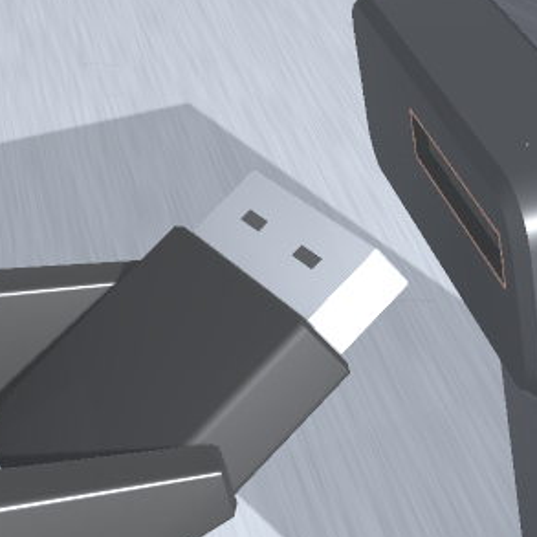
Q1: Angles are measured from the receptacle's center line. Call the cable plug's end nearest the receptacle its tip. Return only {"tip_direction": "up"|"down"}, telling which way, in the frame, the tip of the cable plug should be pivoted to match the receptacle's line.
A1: {"tip_direction": "down"}

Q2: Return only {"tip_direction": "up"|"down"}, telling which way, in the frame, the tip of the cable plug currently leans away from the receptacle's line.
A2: {"tip_direction": "up"}

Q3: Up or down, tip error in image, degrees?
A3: Up 33°
